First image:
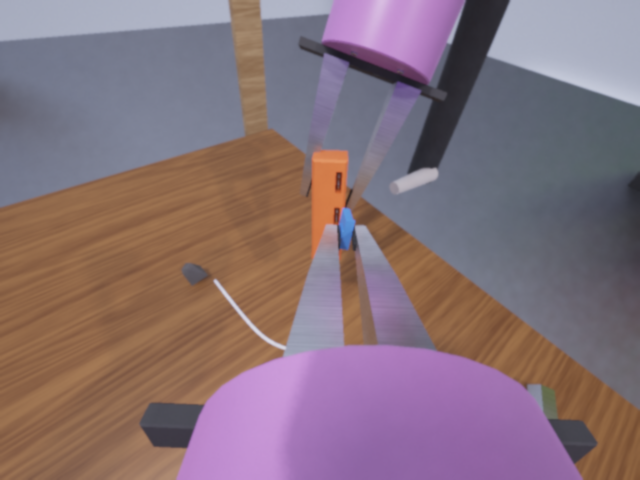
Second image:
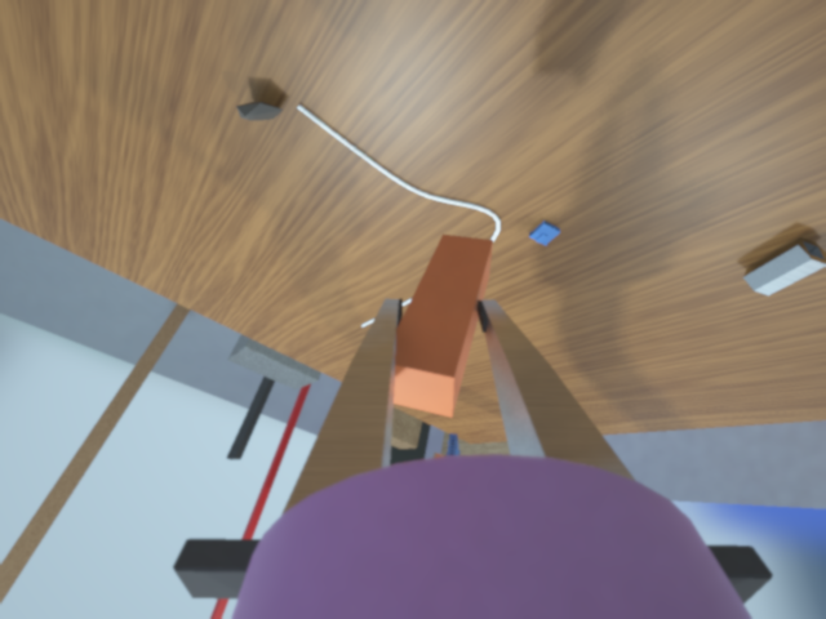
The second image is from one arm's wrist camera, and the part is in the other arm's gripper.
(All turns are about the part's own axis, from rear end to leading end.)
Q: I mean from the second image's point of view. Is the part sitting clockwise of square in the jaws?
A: no
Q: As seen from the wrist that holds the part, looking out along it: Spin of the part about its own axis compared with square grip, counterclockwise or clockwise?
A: clockwise
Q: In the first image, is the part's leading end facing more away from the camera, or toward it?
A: away
